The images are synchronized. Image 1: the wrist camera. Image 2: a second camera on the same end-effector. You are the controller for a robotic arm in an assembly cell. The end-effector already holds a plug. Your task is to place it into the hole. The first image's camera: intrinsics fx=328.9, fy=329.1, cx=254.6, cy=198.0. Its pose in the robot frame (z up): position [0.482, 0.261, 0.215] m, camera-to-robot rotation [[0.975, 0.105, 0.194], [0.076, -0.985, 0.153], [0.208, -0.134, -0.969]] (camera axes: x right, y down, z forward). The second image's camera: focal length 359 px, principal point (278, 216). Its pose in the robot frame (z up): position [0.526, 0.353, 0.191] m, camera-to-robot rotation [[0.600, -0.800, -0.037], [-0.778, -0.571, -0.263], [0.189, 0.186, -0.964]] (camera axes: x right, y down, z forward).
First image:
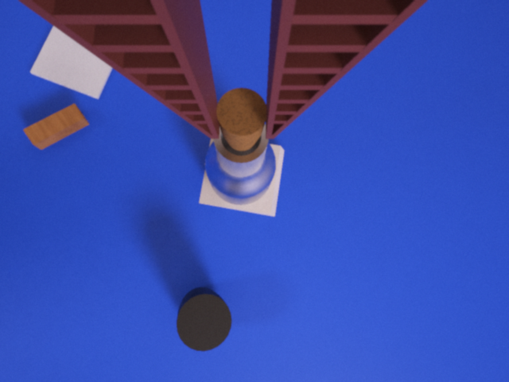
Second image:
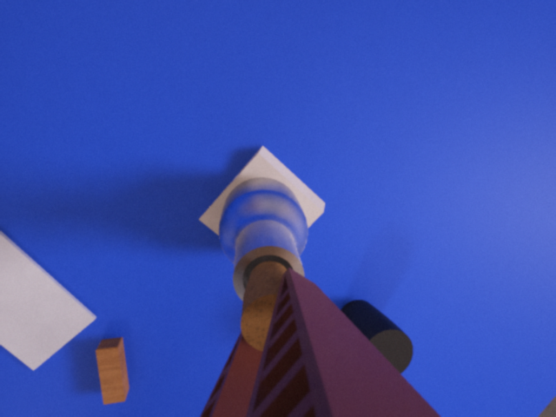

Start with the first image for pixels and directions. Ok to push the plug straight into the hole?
Yes. It's lined up and straight, so guide it straight in.
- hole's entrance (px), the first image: (241, 136)
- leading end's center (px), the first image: (241, 136)
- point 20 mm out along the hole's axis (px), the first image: (241, 118)
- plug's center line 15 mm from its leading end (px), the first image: (241, 123)
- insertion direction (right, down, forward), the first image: [-0.05, 0.16, 0.99]
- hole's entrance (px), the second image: (268, 279)
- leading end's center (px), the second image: (269, 279)
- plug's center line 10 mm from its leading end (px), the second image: (271, 293)
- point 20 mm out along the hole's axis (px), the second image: (272, 311)
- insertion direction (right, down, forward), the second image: [-0.08, -0.31, 0.95]
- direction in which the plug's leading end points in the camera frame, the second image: [-0.08, -0.31, 0.95]
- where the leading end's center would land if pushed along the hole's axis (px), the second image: (269, 278)
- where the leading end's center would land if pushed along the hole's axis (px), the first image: (241, 136)
